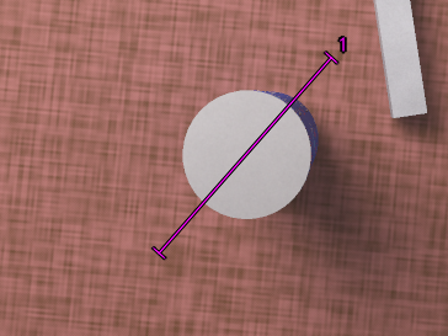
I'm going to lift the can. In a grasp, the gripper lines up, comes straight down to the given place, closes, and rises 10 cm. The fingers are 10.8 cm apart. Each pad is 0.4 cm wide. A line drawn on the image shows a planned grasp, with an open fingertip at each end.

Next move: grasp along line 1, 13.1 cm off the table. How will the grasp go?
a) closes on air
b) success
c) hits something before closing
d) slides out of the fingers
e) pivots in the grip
b
